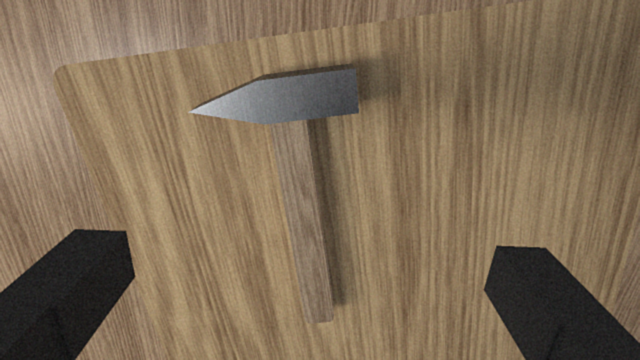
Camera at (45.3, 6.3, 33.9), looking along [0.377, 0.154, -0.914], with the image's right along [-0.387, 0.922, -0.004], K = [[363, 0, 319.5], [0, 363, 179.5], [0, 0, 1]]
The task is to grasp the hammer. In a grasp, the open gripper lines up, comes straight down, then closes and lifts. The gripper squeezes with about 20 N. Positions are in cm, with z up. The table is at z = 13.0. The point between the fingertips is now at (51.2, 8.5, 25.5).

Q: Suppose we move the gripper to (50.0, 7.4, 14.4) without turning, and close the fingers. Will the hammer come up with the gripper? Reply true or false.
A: false
